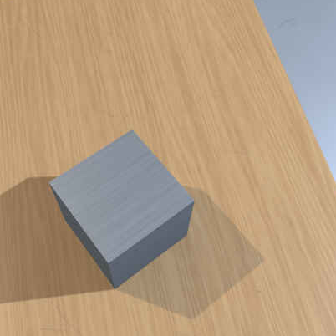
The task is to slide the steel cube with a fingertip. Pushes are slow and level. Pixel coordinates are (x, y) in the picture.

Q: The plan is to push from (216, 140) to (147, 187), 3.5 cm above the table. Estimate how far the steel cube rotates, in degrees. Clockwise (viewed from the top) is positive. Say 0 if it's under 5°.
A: 0
